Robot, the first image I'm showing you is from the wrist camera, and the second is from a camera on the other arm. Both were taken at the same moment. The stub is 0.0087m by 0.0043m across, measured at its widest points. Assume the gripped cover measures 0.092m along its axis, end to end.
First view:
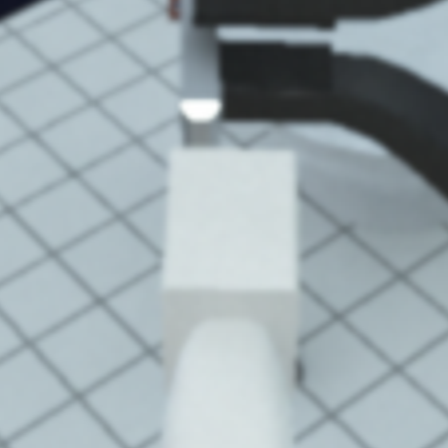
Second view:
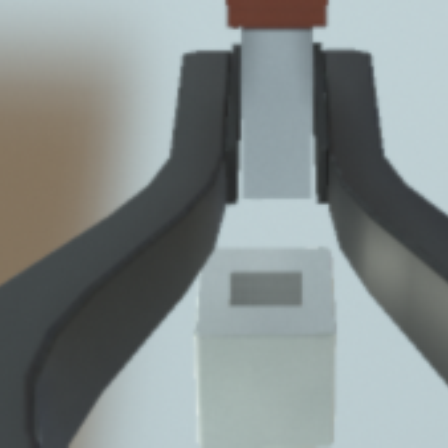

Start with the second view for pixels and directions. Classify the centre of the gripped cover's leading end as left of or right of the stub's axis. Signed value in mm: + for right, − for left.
-2

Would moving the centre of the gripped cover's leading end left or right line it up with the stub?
right

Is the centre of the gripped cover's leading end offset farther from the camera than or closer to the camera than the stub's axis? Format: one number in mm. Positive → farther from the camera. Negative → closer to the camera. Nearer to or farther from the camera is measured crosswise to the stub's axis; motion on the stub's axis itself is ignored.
-3

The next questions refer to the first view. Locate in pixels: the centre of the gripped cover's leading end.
(232, 204)

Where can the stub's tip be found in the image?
(200, 137)

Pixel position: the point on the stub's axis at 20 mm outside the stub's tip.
(201, 273)

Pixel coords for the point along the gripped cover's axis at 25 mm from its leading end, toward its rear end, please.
(228, 399)

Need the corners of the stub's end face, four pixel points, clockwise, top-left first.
(190, 116), (209, 116), (209, 157), (191, 157)

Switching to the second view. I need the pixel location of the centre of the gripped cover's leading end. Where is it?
(265, 288)

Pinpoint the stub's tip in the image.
(277, 192)

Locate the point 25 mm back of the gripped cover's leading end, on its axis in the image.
(266, 431)

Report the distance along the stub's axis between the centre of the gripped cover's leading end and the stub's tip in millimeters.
12 mm

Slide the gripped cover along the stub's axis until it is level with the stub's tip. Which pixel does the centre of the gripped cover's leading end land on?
(265, 213)

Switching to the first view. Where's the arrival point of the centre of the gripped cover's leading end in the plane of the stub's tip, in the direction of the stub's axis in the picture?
(230, 127)
